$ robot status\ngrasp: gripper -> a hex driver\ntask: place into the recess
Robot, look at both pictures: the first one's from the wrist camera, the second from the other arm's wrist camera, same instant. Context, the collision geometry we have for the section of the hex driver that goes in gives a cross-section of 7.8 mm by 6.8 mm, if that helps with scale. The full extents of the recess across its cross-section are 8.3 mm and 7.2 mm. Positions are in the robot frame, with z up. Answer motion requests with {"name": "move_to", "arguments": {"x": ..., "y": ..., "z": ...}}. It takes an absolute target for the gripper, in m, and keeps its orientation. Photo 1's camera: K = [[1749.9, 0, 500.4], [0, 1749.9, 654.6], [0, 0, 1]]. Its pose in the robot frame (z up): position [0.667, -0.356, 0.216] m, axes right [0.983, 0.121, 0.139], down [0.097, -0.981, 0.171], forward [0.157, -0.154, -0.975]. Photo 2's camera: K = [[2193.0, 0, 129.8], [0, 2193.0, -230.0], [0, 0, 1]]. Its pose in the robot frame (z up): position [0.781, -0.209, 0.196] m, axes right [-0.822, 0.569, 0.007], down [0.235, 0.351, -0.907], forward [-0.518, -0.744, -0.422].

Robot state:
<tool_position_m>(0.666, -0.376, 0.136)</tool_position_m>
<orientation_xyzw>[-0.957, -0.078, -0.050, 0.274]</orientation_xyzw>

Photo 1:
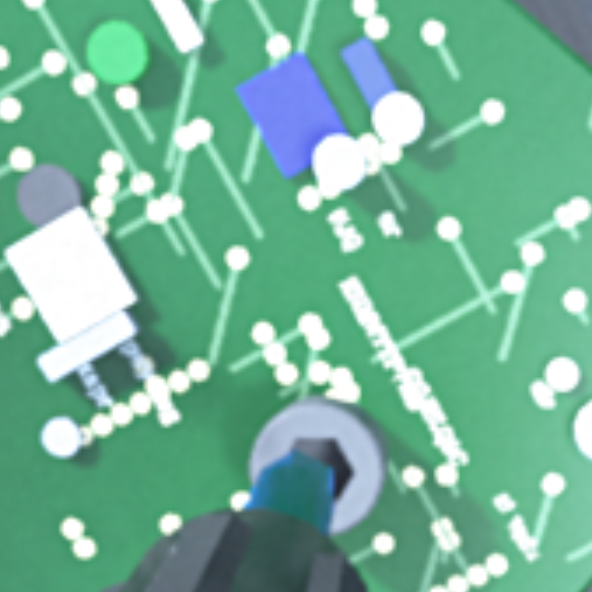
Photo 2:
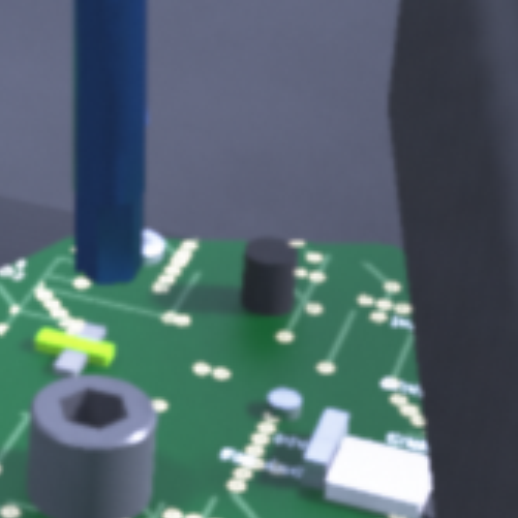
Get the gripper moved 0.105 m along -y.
{"name": "move_to", "arguments": {"x": 0.666, "y": -0.481, "z": 0.136}}
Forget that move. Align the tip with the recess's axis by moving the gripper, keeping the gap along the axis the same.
{"name": "move_to", "arguments": {"x": 0.666, "y": -0.377, "z": 0.136}}
